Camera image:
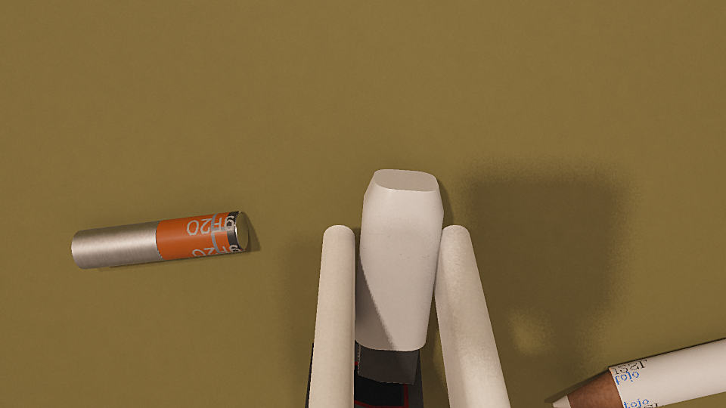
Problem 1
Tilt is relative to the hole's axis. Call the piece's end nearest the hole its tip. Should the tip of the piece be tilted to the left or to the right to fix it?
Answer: The tip should be tilted to the right.
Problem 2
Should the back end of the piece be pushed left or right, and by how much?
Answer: Left, 4.0°
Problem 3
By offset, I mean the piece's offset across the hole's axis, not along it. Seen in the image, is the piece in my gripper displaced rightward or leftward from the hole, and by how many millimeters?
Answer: Rightward, 2 mm
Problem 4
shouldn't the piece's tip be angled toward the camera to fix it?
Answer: no
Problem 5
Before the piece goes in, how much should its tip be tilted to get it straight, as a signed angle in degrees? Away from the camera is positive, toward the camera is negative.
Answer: +12.6°
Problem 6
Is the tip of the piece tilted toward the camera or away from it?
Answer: toward
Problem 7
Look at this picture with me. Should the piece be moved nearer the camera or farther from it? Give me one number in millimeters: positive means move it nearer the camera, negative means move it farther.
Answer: -1 mm
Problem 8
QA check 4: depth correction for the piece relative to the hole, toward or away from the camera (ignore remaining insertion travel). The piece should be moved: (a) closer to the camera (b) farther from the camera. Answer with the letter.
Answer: b
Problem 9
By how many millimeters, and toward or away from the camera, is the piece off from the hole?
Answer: 1 mm toward the camera.
